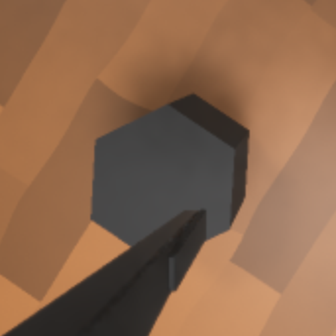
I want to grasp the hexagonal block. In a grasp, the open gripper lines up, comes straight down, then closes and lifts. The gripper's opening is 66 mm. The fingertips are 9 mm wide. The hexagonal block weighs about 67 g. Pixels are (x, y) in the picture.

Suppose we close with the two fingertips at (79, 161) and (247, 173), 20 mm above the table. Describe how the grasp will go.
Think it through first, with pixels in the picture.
Way in: clear.
The fingers overlap it by 14 mm from their tips.
Width at the pads: 50 mm
Once gripped, the pads press on it head-on.
Weight: about 67 g
Center of mass: (177, 171), 2 mm horizontally from the middle of where it's gripped
The pads can hold that.
Answer: It's held firmly, and lifts cleanly.
